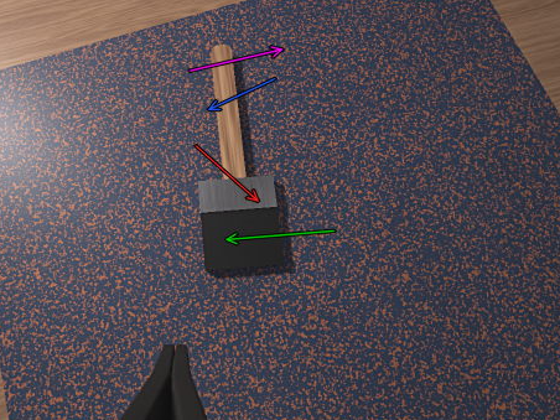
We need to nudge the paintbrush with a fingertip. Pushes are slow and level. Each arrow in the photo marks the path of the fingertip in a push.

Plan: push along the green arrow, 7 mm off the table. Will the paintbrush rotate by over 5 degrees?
Yes.
